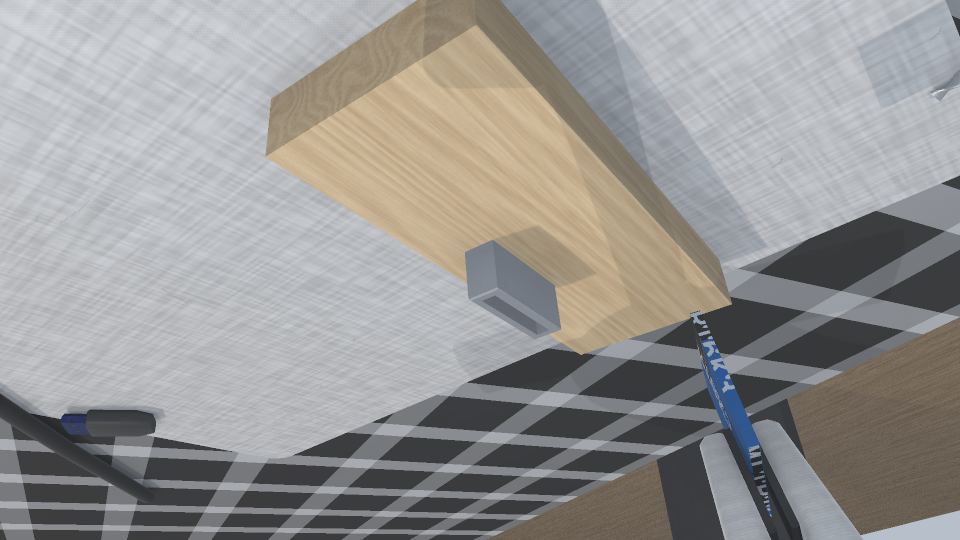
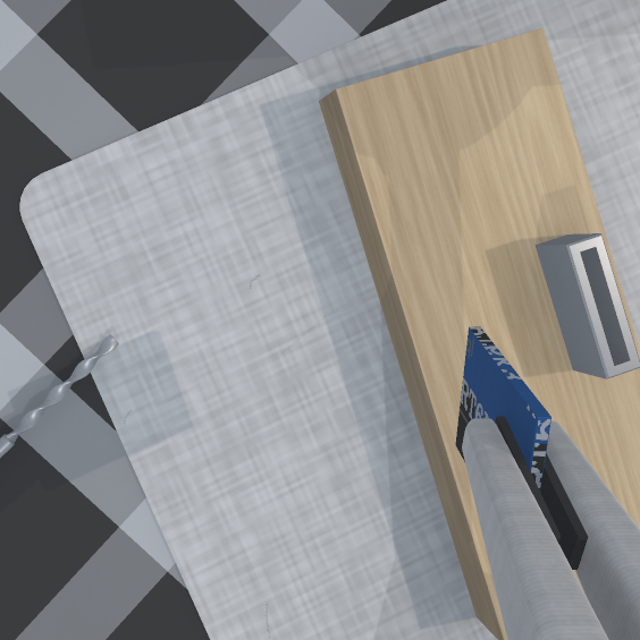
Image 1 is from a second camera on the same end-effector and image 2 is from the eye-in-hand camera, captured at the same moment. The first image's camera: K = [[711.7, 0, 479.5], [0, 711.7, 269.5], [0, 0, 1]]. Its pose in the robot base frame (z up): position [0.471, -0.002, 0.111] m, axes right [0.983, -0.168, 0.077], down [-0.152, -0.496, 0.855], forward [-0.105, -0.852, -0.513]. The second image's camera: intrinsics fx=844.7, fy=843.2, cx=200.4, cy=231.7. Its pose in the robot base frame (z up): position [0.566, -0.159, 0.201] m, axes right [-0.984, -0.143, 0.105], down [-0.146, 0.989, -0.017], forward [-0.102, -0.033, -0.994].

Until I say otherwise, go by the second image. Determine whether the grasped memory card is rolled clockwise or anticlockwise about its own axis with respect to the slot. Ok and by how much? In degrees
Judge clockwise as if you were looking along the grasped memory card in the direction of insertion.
17° clockwise
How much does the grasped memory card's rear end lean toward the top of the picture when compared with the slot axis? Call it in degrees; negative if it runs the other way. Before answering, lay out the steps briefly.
Leading end at (467,386)
10 mm back along its center line: (485,414)
If it were straight, that would be at (492,396)
The difference has a component of 19.4 px toward the bottom of the picture
At about 5.88 px/mm, that's 19.4 / 5.88 = 3.3 mm
Its rear end leans asin(3.3 / 10) = 19° that way, so its leading end points toward the top of the picture
So: -19
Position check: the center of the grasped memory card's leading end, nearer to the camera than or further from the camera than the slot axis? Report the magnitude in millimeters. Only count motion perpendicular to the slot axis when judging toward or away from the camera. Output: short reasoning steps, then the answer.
The second image: leading end at (467,386), slot at (605,306)
The first image: leading end at (703,350), slot at (517,316)
Let g be the gap along the axis, d the offset away from the second image's camera, and s the offset downward in the second image
s ≈ 21.4 mm
In the second image it looks -21.1 mm out along the axis: 0.53 g + 0.85 d - 0.09 s = -21.1
In the first image it looks 11.3 mm out along the axis: 0.89 g - 0.45 s = 11.3
Solving: g = 23.5 mm, d = -37.2 mm
So: 37.2 mm nearer
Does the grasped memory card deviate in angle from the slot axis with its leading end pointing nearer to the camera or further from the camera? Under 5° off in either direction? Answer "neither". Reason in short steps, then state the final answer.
Leading end at (467,386)
10 mm back along its center line: (485,414)
If it were straight, that would be at (492,396)
The difference has a component of 1.4 px nearer to the camera
At about 5.61 px/mm, that's 1.4 / 5.61 = 0.2 mm
Its rear end leans asin(0.2 / 10) = 1° that way, so its leading end points further from the camera
So: neither
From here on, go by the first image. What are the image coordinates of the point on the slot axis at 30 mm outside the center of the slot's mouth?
(530,432)
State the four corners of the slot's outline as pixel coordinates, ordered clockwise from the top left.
(481,300), (495,295), (549,330), (537,334)
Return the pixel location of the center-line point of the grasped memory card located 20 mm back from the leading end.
(736,428)
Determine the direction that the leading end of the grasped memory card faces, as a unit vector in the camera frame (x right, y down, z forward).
[-0.07, -0.64, 0.77]
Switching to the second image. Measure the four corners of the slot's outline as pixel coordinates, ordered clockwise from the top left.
(579,251), (596,246), (630,360), (614,366)
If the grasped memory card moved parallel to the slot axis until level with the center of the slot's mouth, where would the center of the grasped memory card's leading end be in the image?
(420,368)
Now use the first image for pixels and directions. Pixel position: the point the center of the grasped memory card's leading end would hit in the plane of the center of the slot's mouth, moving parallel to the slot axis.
(678,254)
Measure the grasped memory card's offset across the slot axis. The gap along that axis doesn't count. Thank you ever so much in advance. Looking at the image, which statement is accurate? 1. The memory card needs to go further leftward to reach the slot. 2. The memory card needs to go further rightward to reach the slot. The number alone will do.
1
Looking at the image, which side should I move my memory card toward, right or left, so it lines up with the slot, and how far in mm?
Left, 39.8 mm
